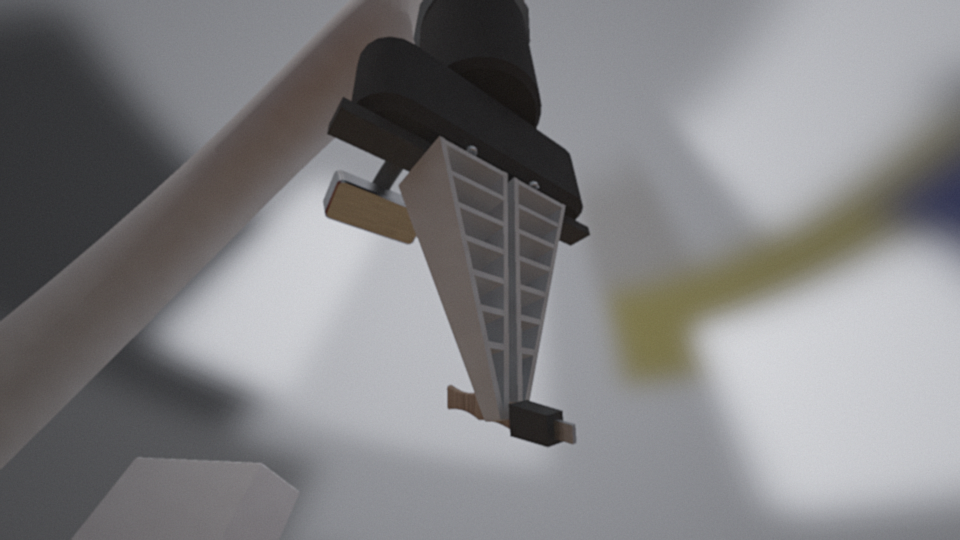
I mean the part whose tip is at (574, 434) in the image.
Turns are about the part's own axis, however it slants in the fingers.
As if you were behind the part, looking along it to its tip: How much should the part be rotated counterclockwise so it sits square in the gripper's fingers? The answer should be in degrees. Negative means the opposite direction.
12

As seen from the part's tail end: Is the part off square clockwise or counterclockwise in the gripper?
clockwise
